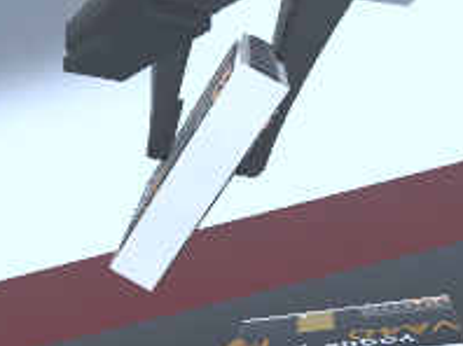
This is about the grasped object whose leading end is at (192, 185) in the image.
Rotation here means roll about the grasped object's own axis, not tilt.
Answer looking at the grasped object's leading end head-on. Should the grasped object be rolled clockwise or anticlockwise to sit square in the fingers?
anticlockwise
